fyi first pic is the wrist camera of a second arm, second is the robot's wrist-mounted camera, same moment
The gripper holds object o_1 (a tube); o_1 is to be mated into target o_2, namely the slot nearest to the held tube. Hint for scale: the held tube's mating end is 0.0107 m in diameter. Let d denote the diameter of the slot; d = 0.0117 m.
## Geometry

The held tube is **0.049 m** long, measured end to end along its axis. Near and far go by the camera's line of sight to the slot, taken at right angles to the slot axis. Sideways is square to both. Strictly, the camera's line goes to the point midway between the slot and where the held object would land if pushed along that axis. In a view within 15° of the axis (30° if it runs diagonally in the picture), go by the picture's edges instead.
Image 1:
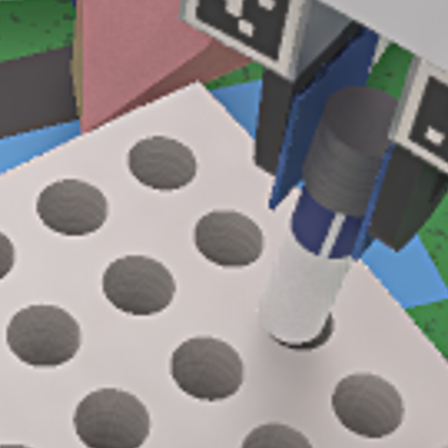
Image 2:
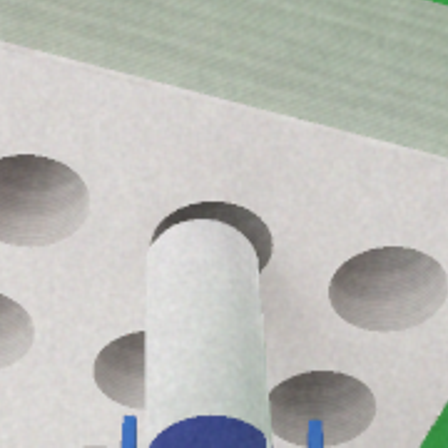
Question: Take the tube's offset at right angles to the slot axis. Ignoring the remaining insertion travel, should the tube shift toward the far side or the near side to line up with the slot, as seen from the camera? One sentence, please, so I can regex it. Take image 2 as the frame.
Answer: It should shift toward the near side.
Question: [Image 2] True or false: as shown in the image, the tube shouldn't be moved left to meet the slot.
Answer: True
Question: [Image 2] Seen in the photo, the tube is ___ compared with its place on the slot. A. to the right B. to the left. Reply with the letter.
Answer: B
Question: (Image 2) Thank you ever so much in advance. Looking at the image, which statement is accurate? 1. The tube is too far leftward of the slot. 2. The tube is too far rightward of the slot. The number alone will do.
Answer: 1
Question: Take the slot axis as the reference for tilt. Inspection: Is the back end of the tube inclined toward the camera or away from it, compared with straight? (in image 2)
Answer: The back end is inclined 3° toward the camera.
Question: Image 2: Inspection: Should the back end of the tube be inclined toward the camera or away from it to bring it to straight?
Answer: The back end should be inclined 3° away from the camera.
